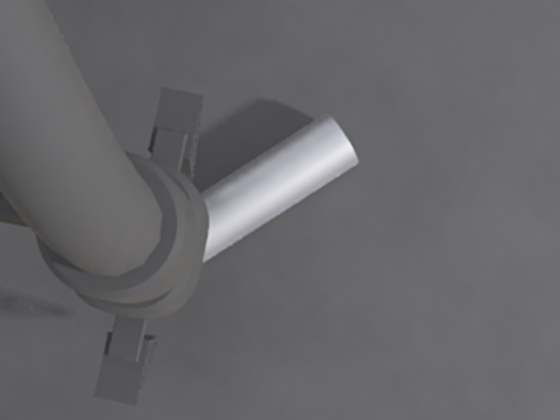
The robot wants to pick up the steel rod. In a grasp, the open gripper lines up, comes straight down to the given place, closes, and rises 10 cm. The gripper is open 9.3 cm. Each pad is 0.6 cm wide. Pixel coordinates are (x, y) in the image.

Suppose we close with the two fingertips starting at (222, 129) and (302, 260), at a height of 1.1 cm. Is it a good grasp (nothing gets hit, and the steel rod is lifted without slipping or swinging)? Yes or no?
Yes
